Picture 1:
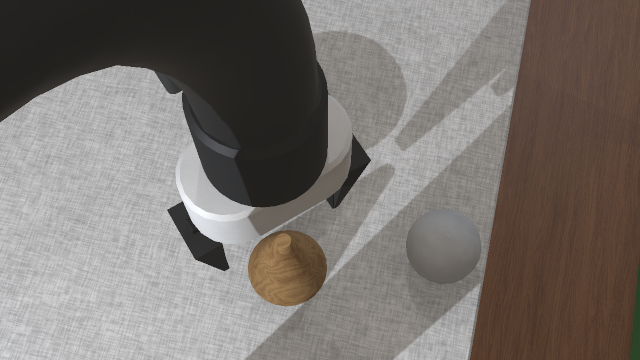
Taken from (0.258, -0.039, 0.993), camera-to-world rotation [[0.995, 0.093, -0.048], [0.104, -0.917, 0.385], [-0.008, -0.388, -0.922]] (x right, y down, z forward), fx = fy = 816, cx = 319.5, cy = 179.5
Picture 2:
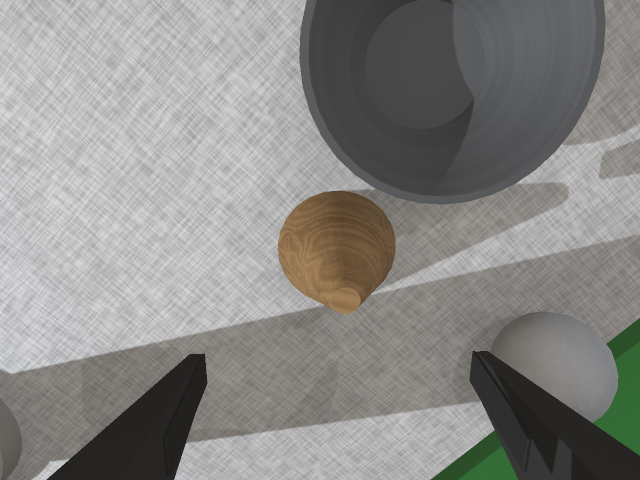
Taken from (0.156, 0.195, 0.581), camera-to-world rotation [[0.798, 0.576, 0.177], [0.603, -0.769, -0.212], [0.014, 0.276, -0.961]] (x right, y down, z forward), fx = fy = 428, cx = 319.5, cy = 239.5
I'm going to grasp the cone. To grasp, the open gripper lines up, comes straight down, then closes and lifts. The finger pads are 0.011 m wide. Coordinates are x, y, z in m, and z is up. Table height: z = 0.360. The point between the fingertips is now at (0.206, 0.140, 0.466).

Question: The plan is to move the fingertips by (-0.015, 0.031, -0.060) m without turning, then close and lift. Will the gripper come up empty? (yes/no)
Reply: yes

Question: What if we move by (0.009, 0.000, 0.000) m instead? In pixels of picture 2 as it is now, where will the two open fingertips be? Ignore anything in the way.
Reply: (230, 383) and (491, 380)

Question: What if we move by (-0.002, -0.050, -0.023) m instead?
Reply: (143, 423) and (355, 421)

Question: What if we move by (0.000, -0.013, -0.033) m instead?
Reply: (208, 344) and (417, 342)
